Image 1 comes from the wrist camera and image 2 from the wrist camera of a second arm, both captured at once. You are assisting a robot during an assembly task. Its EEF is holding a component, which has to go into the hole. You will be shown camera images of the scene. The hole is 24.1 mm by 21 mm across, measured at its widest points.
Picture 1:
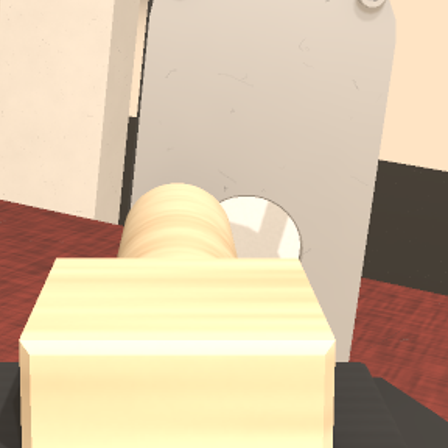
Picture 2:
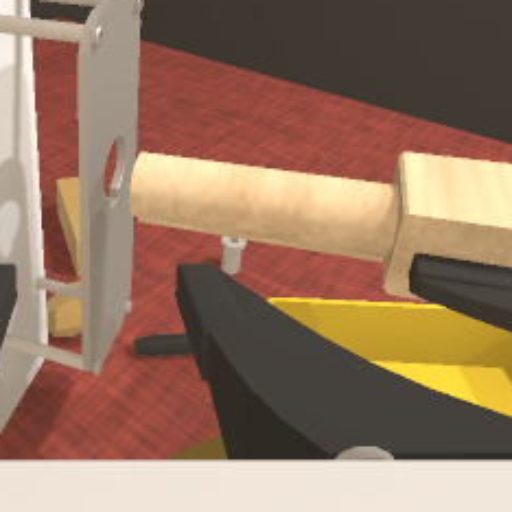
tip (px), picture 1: (177, 236)
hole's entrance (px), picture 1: (246, 250)
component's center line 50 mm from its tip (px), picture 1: (177, 320)
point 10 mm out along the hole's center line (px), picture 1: (247, 265)
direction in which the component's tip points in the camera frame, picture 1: [0.00, -0.17, 0.98]
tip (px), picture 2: (138, 183)
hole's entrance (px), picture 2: (115, 168)
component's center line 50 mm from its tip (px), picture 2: (313, 209)
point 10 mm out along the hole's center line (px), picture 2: (144, 173)
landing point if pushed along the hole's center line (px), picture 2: (100, 176)
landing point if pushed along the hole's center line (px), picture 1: (180, 220)

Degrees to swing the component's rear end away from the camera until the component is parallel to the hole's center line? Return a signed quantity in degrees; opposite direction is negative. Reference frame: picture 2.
-0.7

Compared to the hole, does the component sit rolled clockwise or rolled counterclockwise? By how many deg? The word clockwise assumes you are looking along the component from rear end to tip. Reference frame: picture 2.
counterclockwise, 6.1 deg

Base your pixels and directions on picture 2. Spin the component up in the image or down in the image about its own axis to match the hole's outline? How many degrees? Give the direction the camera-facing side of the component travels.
up, 6.1 deg

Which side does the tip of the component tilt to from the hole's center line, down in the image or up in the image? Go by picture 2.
down

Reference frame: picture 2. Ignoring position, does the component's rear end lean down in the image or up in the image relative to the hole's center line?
up

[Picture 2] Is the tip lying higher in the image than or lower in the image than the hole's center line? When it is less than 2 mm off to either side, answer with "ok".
lower

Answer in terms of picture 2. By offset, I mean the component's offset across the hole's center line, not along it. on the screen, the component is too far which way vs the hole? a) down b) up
a

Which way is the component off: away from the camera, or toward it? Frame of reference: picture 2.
toward

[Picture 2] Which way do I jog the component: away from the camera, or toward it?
away

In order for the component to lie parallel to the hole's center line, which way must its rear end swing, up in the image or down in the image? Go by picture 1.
down

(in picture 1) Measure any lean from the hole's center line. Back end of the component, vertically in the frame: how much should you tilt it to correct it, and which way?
1.9°, down
